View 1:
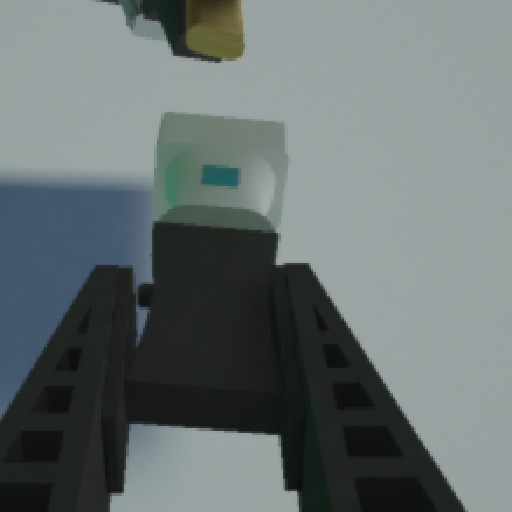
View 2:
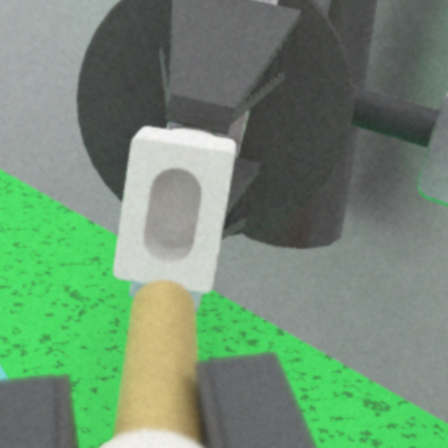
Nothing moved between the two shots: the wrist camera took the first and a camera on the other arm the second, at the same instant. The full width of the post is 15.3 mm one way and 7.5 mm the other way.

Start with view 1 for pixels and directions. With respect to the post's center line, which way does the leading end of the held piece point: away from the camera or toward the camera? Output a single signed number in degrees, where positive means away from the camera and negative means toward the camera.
4

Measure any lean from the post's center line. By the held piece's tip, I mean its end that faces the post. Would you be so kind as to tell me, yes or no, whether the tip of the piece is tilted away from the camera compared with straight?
Yes

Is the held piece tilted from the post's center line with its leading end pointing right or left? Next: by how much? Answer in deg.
3 degrees right

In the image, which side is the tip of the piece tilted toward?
Right
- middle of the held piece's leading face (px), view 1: (221,154)
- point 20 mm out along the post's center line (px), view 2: (168,284)
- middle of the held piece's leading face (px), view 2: (172,216)
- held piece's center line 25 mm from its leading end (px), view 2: (181,190)
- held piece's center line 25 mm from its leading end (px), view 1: (216,217)
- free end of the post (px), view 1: (215,42)
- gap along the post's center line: 54.0 mm
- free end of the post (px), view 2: (165,339)
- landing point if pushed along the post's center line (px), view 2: (165,337)

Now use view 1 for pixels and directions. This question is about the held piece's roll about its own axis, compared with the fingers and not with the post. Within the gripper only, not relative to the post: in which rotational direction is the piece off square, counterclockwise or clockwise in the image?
Clockwise

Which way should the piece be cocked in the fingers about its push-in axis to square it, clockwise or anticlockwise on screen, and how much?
anticlockwise, 5°

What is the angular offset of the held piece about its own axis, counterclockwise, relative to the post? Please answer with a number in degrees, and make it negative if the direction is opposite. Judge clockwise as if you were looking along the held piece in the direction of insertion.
12
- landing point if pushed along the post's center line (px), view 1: (216,42)
